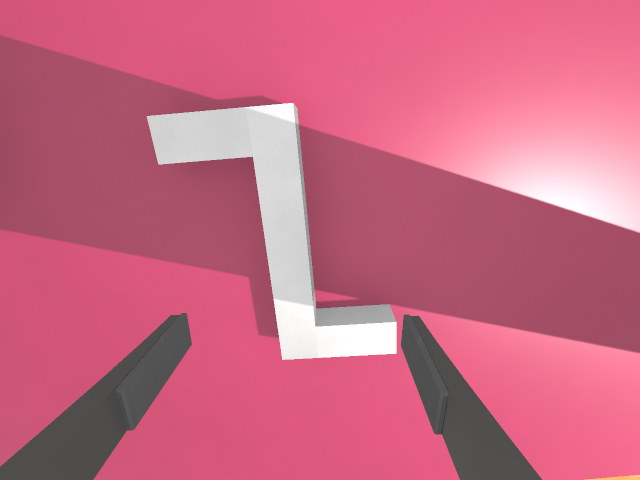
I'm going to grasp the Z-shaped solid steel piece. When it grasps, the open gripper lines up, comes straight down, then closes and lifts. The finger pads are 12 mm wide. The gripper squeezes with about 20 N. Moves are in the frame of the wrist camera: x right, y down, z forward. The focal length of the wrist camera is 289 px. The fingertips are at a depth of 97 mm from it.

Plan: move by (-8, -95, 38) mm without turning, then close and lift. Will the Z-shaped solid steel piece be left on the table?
Yes
